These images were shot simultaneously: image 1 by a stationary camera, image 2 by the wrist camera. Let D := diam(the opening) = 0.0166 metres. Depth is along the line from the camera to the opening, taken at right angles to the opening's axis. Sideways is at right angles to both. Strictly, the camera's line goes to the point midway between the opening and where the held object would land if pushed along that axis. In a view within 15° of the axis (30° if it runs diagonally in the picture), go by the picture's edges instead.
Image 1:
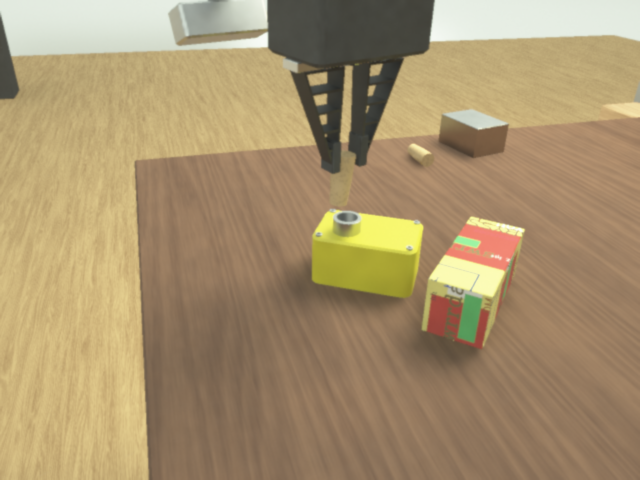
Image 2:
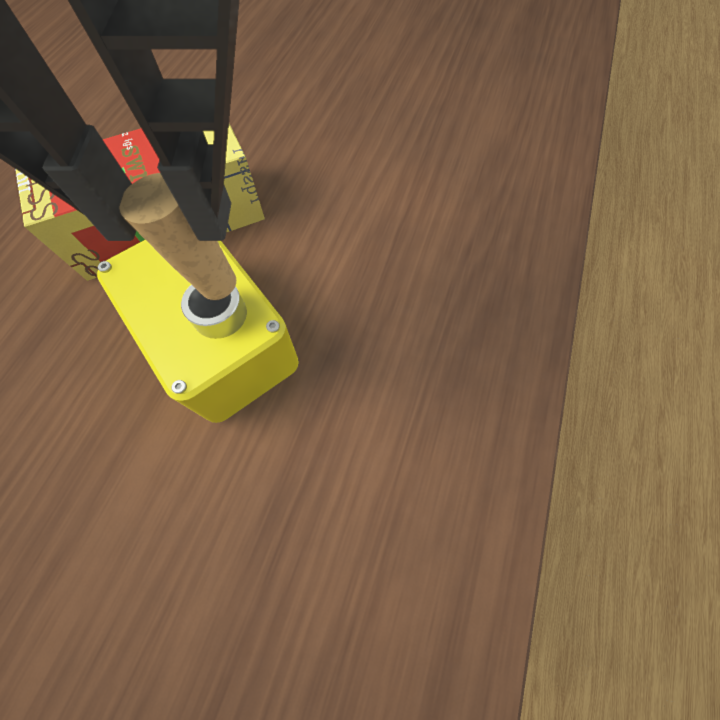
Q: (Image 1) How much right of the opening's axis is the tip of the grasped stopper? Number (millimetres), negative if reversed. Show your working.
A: Tip at (338, 202), opening at (347, 217)
Gap along the axis ≈ 13.6 mm
Pushed straight in, it lands at (337, 218)
Its miss has a component of 9.7 px left
Scale that way ≈ 1.3 px/mm
Offset = 9.7 / 1.3 = 7.5 mm
=> -7.5
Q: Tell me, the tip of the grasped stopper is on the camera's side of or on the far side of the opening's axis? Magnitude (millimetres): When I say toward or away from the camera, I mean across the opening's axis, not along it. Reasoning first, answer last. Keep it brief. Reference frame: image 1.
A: Image 1: tip at (338, 202), opening at (347, 217)
Image 2: tip at (218, 283), opening at (209, 299)
Let g be the gap along the axis, d the offset away from image 1's camera, and s the offset to the right in image 1
s ≈ -7.5 mm
In image 1 it looks 10.3 mm out along the axis: 0.89 g + 0.45 d = 10.3
In image 2 it looks 5.6 mm across the axis (right is positive): -0.97 d - 0.24 s = 5.6
Solving: g = 13.6 mm, d = -3.9 mm
=> Camera's side, 3.9 mm
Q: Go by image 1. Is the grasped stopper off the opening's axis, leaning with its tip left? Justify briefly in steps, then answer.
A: Tip at (338, 202)
30 mm back along its center line: (342, 165)
If it were straight, that would be at (339, 165)
The difference has a component of 3.2 px right
At about 1.37 px/mm, that's 3.2 / 1.37 = 2.3 mm
Its upper end leans asin(2.3 / 30) = 4° that way, so its tip points left
=> Yes
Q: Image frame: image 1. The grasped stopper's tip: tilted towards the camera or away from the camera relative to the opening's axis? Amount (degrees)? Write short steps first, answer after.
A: Tip at (338, 202)
30 mm back along its center line: (342, 165)
If it were straight, that would be at (339, 165)
The difference has a component of 0.9 px away from the camera
At about 0.51 px/mm, that's 0.9 / 0.51 = 1.8 mm
Its upper end leans asin(1.8 / 30) = 3° that way, so its tip points towards the camera
=> Towards, 3 deg
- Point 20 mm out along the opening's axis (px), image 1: (348, 193)
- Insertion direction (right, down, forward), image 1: [-0.02, 0.87, 0.49]
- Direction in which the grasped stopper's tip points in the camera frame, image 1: [-0.10, 0.90, 0.43]
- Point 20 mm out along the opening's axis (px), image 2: (188, 268)
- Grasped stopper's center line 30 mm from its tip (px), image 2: (170, 221)
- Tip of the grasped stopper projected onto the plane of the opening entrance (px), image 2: (230, 303)
